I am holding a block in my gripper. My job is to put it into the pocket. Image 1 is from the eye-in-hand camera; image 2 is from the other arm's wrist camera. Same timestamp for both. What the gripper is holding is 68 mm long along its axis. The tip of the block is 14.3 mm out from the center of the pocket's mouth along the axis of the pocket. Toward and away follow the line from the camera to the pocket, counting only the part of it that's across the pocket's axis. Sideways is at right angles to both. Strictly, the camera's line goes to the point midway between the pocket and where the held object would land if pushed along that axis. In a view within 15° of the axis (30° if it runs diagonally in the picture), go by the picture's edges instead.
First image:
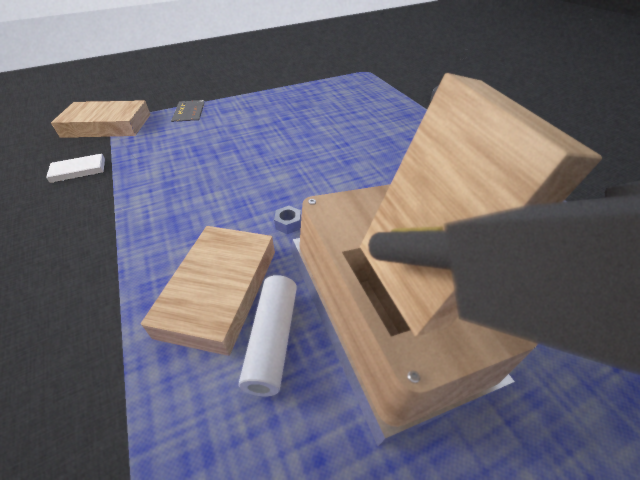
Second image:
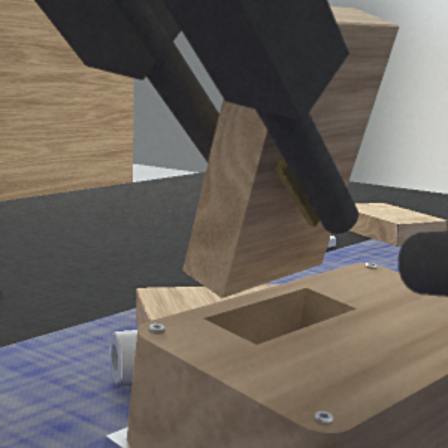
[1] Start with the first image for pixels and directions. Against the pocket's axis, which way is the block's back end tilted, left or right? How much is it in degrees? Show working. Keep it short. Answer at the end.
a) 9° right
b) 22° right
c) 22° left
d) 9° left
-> Tip at (399,285)
50 mm back along its center line: (475,170)
If it were straight, that would be at (445,167)
The difference has a component of 30.4 px right
At about 3.82 px/mm, that's 30.4 / 3.82 = 8.0 mm
Its back end leans asin(8.0 / 50) = 9° that way, so its tip points left
=> a
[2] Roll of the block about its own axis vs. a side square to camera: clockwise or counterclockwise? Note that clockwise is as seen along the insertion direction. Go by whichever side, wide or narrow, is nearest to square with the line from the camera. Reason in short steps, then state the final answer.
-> Across its tip, its midline runs from (374,247) to (430,332)
Square to the camera, that would run from (354,255) to (448,317)
So it's rolled about 35° clockwise
=> clockwise
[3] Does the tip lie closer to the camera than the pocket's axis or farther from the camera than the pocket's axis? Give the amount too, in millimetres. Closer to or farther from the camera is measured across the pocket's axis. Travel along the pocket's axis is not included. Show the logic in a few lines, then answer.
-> The first image: tip at (399,285), pocket at (383,284)
The second image: tip at (255,268), pocket at (284,313)
Let g be the gap along the axis, d the offset away from the first image's camera, and s the offset to the right in the first image
s ≈ 6.0 mm
In the first image it looks 1.7 mm out along the axis: 0.67 g + 0.74 d - 0.02 s = 1.7
In the second image it looks -9.3 mm across the axis (right is positive): 0.99 d + 0.17 s = -9.3
Solving: g = 14.2 mm, d = -10.4 mm
=> closer, 10.4 mm
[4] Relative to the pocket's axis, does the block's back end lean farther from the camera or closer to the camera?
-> farther
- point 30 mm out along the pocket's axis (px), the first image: (401,231)
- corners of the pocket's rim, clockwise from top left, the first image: (341,251), (377,243), (433,323), (391,336)
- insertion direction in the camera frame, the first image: [-0.10, 0.73, 0.67]
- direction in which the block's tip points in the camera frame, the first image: [-0.28, 0.72, 0.63]
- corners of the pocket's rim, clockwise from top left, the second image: (203,318), (306,287), (357,308), (256,344)
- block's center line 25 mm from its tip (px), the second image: (279,183)
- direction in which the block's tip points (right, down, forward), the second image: [-0.24, 0.86, 0.44]
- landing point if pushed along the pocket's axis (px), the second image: (248,318)
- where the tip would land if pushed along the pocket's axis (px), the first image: (390,308)
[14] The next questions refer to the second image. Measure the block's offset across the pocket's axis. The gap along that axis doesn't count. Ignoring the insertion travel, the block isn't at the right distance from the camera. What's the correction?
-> Move it farther from the camera.
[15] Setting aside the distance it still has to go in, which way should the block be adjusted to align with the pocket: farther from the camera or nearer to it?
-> Farther
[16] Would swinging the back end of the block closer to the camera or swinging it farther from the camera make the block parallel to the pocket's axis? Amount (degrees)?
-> farther, 8°
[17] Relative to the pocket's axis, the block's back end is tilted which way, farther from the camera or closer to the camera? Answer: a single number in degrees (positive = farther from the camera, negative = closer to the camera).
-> -8
